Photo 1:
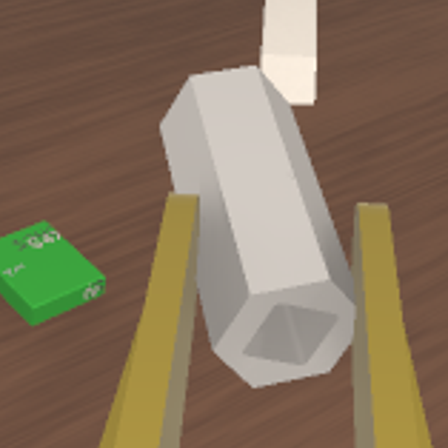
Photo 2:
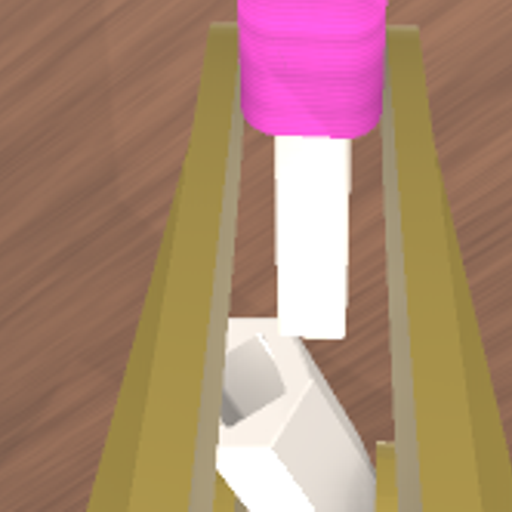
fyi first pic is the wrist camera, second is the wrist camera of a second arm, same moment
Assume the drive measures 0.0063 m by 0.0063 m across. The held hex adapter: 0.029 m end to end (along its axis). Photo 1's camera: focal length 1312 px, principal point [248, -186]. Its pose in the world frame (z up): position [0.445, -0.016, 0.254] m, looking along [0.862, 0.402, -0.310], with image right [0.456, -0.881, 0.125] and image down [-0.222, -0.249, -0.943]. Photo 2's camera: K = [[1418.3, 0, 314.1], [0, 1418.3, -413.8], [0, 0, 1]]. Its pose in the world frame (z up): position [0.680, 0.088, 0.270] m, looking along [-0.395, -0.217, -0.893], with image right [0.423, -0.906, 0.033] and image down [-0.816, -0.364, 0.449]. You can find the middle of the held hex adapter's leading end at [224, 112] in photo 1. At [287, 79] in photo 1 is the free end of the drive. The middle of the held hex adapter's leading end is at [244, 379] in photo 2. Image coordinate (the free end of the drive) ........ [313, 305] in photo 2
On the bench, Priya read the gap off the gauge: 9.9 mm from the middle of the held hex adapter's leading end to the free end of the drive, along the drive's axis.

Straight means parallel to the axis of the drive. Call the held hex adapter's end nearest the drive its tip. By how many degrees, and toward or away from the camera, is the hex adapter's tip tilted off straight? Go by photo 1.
8 degrees, toward the camera.
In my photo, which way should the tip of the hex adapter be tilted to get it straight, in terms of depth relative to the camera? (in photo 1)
Away from the camera
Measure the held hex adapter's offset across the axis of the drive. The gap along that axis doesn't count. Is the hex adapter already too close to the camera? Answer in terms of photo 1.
Yes
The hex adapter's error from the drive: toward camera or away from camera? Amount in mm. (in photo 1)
Toward camera, 1.5 mm.
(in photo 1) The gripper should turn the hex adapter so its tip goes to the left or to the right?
So the tip goes to the right.
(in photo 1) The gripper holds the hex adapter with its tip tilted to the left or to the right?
The tip is tilted to the left.
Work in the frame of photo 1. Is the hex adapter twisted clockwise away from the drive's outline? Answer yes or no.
Yes
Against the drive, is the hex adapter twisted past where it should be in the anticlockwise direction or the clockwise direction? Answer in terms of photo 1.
clockwise
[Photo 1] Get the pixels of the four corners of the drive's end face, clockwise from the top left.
[261, 54], [316, 57], [314, 104], [259, 102]
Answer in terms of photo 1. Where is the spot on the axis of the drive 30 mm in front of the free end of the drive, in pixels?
[281, 254]
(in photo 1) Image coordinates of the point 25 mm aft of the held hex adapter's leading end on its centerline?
[279, 297]
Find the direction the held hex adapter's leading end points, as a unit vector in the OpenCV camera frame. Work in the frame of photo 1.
[-0.22, -0.48, 0.85]
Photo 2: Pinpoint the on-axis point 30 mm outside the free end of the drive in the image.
[312, 479]
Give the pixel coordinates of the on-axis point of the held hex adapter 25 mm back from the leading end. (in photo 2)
[313, 481]
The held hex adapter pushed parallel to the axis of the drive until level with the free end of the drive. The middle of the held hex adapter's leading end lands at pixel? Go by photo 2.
[242, 318]
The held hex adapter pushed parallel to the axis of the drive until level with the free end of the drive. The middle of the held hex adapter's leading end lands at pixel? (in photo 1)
[229, 63]
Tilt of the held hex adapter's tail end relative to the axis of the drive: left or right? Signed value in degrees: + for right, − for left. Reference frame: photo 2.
16
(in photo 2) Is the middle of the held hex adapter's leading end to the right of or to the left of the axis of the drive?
left
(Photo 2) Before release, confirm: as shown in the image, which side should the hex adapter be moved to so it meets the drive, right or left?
Right
